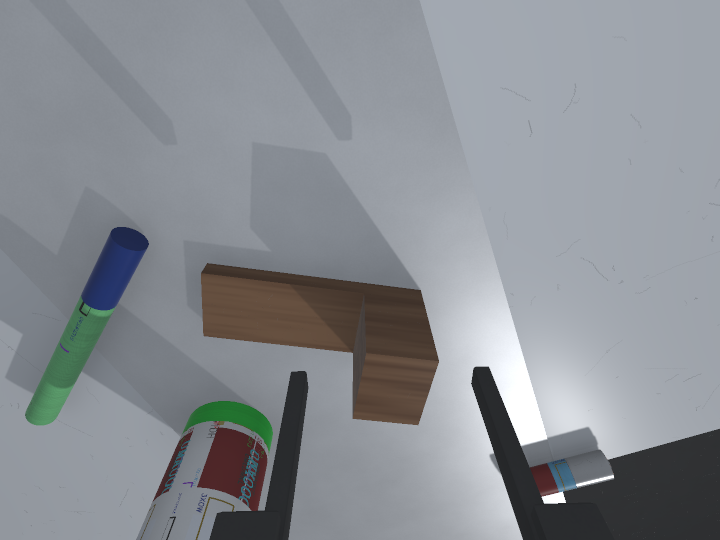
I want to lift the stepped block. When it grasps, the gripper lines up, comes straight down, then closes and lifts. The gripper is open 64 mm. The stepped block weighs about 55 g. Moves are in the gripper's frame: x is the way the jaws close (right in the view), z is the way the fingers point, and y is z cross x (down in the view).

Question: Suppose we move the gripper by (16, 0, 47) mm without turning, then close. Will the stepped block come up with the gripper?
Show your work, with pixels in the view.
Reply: Open fingertips: (350, 309) and (481, 306)
Their height above the table: 15 mm
Way in: clear.
The fingers overlap it by 39 mm from their tips.
Width at the pads: 30 mm
Once gripped, the pads press on it about 5° from head-on.
Weight: about 55 g
Center of mass: (352, 335), 24 mm horizontally from the middle of where it's gripped
The pads can hold that.
Answer: Yes.
